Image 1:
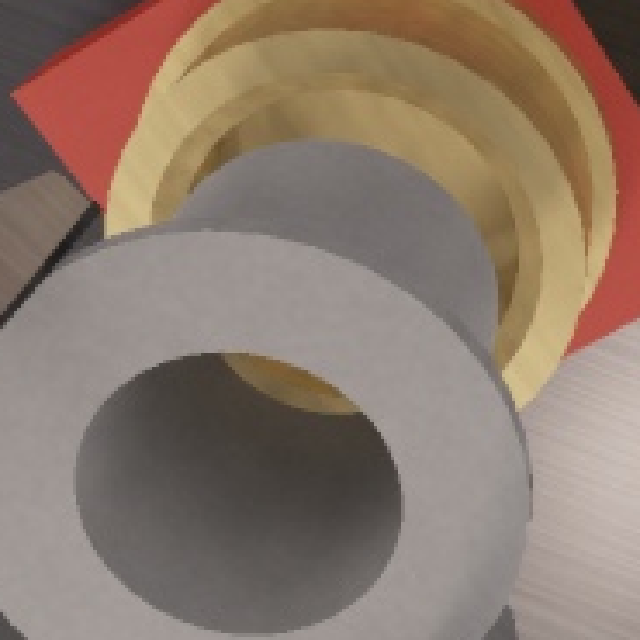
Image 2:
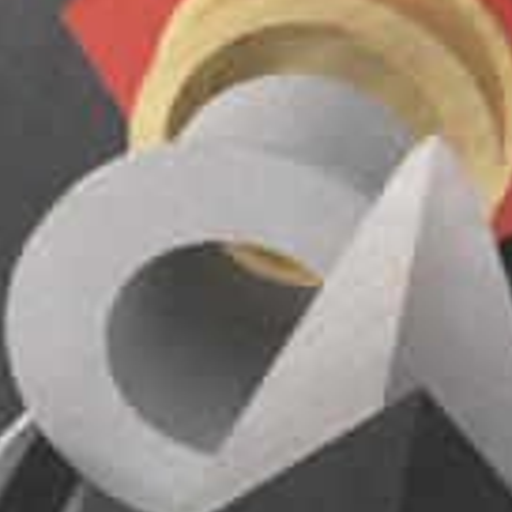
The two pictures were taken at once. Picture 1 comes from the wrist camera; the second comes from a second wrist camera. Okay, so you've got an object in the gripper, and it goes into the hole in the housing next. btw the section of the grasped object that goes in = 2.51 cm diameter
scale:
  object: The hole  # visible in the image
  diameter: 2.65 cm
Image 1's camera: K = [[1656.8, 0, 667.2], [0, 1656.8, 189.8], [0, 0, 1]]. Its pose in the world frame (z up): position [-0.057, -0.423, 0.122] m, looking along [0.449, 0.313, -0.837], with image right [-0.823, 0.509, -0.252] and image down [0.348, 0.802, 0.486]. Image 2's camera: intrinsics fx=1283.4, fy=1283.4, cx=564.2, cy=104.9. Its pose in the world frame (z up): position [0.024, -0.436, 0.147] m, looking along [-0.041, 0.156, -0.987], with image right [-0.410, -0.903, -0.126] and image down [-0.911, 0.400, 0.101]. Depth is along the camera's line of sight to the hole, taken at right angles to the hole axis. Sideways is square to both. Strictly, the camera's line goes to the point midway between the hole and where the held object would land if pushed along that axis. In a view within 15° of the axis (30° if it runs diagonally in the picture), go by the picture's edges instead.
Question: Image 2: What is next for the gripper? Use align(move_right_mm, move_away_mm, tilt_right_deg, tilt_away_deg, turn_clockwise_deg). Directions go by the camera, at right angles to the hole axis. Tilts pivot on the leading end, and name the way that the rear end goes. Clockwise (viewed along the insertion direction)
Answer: align(0.0, 0.0, 0, 0, 0)

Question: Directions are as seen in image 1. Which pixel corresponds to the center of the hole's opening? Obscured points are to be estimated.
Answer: (346, 260)

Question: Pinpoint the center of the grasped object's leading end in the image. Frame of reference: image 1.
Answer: (328, 299)

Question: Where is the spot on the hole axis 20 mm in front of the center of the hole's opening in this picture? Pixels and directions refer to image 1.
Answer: (291, 381)

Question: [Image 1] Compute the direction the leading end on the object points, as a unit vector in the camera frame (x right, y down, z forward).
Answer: [0.00, -0.36, 0.93]

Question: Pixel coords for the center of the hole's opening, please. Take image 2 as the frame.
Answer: (315, 167)

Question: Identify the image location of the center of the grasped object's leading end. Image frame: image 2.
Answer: (301, 197)

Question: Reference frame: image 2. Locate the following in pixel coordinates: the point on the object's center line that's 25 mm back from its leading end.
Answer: (239, 337)

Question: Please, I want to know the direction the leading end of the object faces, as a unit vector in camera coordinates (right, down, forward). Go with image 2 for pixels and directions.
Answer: [0.00, -0.36, 0.93]

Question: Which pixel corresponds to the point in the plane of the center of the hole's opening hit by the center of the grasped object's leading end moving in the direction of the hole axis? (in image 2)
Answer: (315, 167)

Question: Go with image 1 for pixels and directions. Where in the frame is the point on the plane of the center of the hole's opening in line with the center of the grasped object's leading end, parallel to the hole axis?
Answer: (346, 260)
